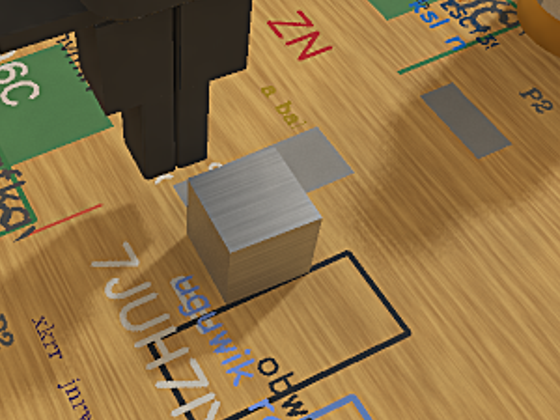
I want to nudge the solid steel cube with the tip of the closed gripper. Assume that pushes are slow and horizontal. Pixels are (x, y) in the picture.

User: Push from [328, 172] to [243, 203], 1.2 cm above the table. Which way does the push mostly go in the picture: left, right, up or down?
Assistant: left

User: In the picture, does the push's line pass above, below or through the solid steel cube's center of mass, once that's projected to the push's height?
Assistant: Above it

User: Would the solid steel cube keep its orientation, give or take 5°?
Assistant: No.
